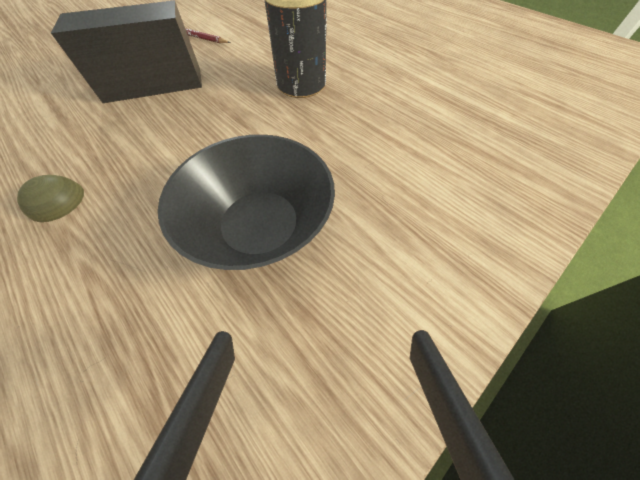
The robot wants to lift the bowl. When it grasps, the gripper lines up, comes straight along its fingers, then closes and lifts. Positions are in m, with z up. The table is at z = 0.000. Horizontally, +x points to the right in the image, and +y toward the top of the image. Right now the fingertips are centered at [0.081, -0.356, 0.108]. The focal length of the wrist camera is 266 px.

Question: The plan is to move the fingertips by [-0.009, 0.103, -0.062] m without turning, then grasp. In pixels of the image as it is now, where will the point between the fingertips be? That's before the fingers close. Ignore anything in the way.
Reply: [310, 224]

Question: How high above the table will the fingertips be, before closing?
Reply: 0.046 m

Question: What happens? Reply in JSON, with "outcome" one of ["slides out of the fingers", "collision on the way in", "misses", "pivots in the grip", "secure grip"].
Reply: {"outcome": "pivots in the grip"}

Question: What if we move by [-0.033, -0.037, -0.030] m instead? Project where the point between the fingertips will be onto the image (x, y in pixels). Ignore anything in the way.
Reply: [248, 445]

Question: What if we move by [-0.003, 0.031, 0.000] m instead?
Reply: [316, 276]
